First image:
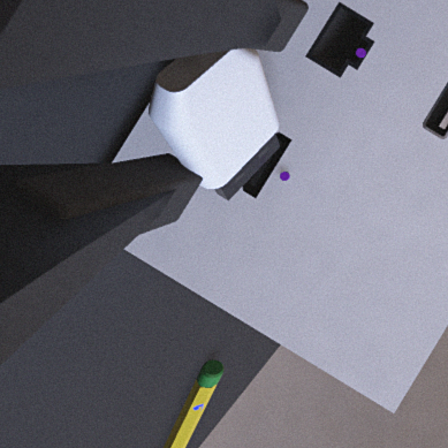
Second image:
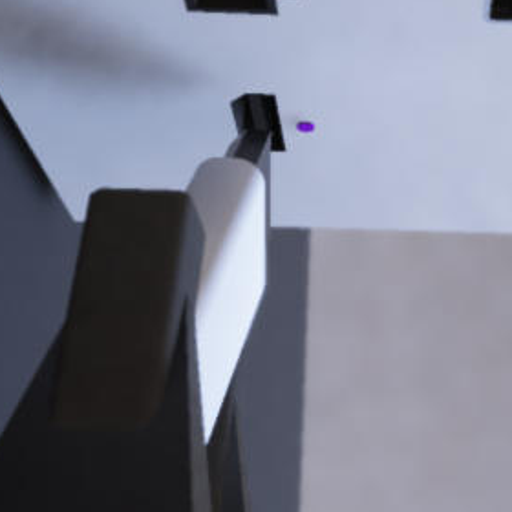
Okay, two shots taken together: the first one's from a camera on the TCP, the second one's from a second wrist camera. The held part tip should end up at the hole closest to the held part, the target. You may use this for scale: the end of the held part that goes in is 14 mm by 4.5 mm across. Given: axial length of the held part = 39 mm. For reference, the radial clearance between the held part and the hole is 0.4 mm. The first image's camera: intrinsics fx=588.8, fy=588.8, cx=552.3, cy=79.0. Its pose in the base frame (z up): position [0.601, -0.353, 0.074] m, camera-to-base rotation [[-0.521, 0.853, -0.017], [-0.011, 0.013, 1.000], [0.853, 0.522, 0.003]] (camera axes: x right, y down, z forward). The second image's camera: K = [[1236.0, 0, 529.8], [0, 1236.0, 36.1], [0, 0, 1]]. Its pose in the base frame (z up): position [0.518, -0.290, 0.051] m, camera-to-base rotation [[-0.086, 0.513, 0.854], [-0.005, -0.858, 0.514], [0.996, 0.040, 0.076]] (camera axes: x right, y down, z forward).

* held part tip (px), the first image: (246, 167)
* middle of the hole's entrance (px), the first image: (263, 162)
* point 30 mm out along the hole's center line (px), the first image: (175, 186)
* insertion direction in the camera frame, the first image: [-0.01, 0.01, 1.00]
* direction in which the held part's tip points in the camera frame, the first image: [-0.24, 0.53, 0.82]
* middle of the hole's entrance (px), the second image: (258, 123)
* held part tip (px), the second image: (251, 182)
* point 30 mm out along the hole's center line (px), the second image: (226, 386)
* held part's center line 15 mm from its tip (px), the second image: (216, 261)
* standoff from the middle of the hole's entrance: 7.4 mm
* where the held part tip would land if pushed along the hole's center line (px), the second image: (258, 123)
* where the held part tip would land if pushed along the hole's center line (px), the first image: (263, 162)

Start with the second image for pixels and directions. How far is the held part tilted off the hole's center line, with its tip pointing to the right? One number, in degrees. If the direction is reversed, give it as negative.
9

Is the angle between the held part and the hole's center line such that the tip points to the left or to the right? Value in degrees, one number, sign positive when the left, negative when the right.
-9

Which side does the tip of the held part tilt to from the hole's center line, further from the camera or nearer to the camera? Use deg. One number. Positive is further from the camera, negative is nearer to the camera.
33

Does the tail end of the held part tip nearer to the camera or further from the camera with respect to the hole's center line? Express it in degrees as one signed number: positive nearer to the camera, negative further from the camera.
33

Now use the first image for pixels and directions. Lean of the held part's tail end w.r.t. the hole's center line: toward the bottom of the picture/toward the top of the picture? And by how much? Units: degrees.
26° up

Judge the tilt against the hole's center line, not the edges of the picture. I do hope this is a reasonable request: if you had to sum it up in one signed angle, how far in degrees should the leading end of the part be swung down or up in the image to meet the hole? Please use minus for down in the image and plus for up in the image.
+26°
